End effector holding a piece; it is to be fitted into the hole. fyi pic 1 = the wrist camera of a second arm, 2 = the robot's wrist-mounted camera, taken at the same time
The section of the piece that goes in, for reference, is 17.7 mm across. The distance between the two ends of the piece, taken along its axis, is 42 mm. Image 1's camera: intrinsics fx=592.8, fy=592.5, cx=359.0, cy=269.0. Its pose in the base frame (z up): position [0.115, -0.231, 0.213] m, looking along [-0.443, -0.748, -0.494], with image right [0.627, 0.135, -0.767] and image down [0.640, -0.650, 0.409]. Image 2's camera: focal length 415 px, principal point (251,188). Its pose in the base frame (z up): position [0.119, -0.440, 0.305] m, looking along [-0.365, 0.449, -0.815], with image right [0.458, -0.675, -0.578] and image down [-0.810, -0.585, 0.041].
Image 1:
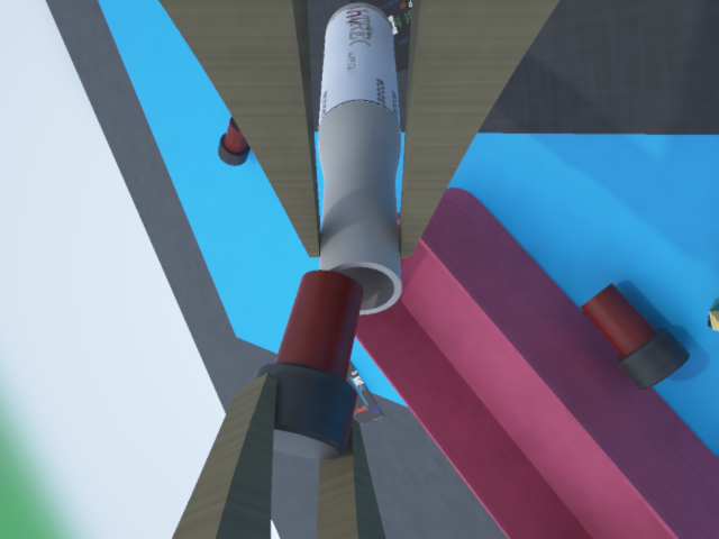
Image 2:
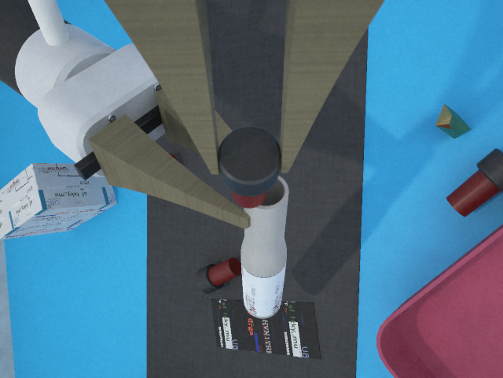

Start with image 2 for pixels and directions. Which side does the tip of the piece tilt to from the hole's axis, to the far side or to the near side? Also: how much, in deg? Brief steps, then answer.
If it were straight, the piece would be seen about 37° from end-on
It's seen about 21° from end-on
Its rear end leans 37 - 21 = 16° to the near side, so its tip points to the far side
Answer: 16 degrees to the far side
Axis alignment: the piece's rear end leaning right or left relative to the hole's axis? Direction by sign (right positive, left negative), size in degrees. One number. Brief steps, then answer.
Tip at (249,191)
30 mm back along its center line: (249,166)
If it were straight, that would be at (248,149)
The difference has a component of 1.4 px right
At about 2.4 px/mm, that's 1.4 / 2.4 = 0.6 mm
Its rear end leans asin(0.6 / 30) = 1° that way, so its tip points left
Answer: 1
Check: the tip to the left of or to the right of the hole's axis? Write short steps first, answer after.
Tip at (249,191), hole at (265,190)
Gap along the axis ≈ 2.5 mm
Pushed straight in, it lands at (249,194)
Its miss has a component of 16.2 px left
Scale that way ≈ 2.06 px/mm
Offset = 16.2 / 2.06 = 7.9 mm
Answer: left
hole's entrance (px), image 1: (359,289)
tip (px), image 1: (332,286)
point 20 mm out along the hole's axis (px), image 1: (360,352)
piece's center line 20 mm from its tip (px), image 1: (314,357)
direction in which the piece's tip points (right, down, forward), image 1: [0.20, -0.85, 0.49]
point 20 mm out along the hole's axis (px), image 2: (266,163)
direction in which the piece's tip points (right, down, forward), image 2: [-0.01, 0.36, 0.93]
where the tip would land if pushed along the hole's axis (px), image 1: (332,279)
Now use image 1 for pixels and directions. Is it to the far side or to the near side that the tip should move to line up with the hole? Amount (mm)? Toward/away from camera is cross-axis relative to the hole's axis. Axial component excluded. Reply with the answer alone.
4.1 mm to the far side
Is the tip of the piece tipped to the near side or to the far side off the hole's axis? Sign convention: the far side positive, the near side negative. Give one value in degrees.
-11
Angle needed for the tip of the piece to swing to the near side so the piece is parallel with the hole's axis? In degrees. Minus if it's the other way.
-11
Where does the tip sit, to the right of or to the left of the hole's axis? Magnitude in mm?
7.3 mm left
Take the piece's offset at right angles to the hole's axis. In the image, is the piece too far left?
Yes
